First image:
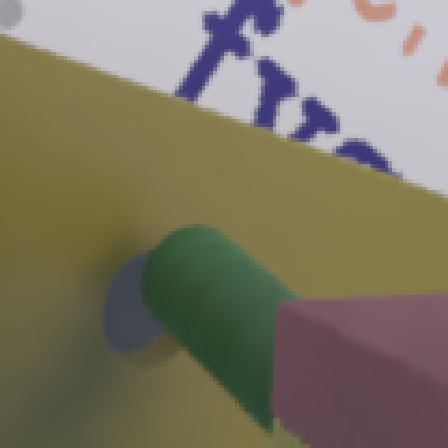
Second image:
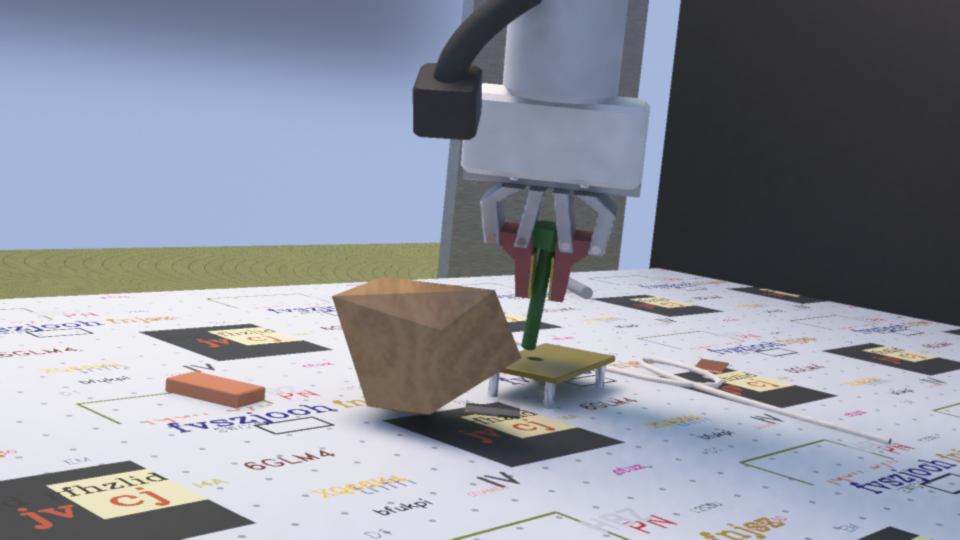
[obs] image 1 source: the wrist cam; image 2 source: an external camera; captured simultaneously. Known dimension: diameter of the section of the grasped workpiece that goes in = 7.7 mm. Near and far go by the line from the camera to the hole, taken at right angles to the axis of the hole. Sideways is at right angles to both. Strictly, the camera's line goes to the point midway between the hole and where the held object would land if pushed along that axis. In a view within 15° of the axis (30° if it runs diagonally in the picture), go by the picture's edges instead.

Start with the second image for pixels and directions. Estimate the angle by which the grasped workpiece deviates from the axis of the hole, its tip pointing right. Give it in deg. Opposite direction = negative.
-5

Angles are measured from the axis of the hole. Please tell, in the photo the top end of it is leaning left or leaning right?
right

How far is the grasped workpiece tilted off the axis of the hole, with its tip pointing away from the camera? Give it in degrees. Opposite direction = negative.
7

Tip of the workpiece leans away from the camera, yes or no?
Yes

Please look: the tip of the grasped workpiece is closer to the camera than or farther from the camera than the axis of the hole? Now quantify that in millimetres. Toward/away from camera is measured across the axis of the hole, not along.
Closer, 0.5 mm

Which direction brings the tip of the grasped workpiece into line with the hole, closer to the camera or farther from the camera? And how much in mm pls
Farther, 0.5 mm

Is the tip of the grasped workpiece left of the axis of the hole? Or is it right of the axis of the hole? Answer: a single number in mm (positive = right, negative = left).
-4.4

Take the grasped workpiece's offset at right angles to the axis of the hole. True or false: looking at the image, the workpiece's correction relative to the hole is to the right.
True
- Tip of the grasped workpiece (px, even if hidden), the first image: [185, 272]
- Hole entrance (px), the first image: [153, 308]
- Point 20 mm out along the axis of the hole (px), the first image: [321, 410]
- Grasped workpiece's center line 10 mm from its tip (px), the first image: [252, 335]
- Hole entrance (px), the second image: [535, 358]
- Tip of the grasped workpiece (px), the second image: [528, 348]
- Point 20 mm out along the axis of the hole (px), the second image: [539, 320]
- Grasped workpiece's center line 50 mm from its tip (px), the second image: [546, 255]
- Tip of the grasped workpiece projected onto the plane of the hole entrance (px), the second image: [527, 358]
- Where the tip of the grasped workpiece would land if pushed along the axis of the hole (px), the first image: [146, 250]

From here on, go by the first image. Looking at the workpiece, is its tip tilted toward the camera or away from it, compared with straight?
away

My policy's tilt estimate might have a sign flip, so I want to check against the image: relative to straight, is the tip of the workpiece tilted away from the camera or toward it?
The tip is tilted away from the camera.

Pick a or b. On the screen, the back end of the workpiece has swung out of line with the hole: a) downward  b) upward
a

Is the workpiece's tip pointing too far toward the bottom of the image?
No
